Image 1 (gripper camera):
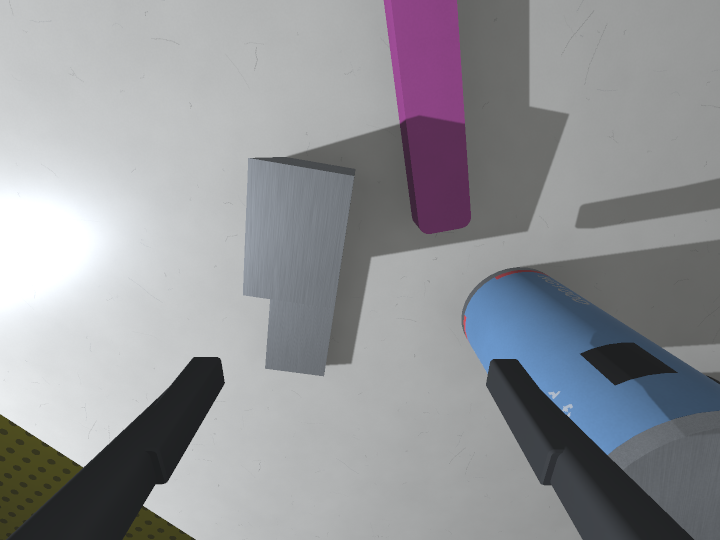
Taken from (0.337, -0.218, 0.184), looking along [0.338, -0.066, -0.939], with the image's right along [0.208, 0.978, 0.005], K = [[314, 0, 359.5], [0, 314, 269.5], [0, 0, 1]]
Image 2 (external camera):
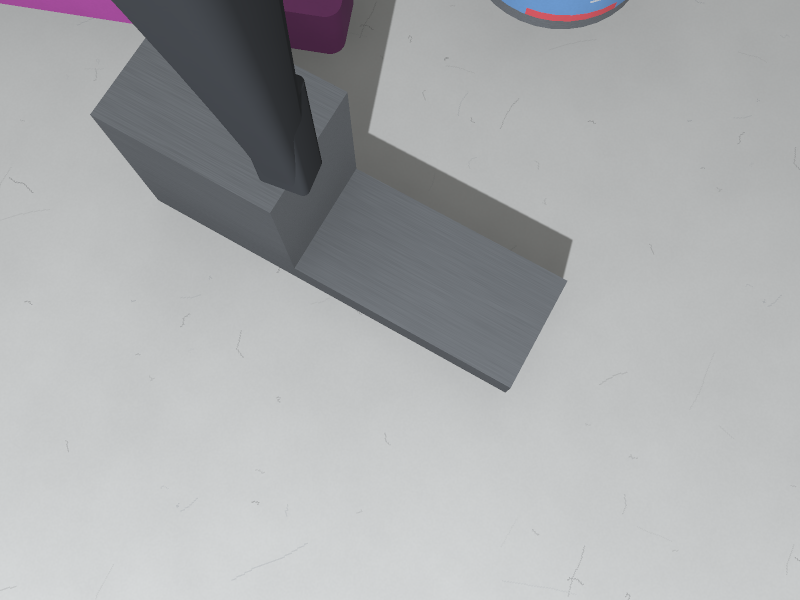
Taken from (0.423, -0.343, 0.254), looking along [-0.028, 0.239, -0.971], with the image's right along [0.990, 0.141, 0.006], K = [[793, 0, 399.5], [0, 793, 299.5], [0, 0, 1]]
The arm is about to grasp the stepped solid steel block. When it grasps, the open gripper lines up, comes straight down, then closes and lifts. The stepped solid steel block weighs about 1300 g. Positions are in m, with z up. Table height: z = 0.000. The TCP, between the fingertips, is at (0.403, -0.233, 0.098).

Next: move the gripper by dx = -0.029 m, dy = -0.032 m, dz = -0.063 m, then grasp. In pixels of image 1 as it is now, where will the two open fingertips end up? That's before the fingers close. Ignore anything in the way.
(191, 251) and (368, 252)

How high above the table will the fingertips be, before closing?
0.035 m

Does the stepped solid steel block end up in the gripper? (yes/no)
yes
